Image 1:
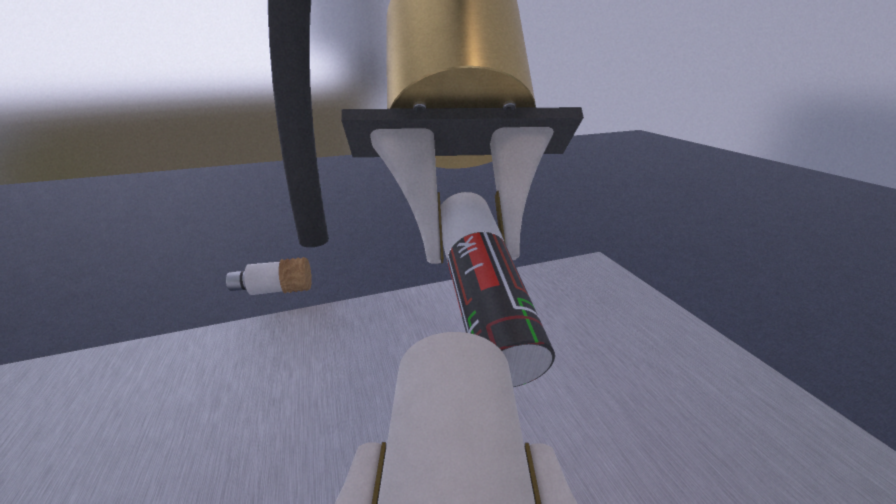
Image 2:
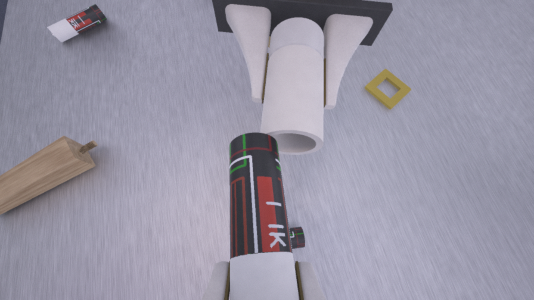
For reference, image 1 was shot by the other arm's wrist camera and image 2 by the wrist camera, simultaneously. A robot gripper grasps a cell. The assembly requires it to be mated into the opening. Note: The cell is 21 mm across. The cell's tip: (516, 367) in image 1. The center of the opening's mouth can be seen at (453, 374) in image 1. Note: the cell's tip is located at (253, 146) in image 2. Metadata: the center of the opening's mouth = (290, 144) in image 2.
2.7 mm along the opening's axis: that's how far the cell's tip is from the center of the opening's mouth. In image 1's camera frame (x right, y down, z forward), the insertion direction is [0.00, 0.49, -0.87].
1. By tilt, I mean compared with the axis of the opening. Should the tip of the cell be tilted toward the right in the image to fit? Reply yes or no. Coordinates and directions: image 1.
no
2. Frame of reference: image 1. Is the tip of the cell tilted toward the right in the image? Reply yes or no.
yes
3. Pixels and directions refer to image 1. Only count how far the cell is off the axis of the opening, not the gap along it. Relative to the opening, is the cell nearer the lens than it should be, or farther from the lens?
Farther
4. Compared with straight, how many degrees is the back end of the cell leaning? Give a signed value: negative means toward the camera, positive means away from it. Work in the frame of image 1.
-12.9°
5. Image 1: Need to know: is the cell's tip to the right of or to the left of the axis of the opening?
Right
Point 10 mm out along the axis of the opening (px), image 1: (453, 346)
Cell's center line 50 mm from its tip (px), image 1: (473, 246)
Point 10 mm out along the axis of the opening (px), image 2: (289, 165)
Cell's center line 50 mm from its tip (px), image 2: (262, 275)
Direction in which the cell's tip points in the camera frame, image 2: [-0.09, -0.85, 0.51]
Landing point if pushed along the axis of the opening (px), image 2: (254, 140)
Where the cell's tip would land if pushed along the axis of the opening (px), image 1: (518, 375)
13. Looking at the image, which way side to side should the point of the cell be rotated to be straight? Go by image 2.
Right
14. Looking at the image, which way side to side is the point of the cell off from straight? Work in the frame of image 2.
Left
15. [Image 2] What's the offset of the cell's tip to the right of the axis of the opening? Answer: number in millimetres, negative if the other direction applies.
-16
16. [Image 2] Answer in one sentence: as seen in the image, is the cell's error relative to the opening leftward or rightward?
Its error is leftward.
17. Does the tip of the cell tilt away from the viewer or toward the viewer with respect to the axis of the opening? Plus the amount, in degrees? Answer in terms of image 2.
Away, 11.5°
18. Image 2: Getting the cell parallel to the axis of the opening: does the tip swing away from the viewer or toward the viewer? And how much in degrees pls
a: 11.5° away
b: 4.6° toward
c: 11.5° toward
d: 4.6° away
c
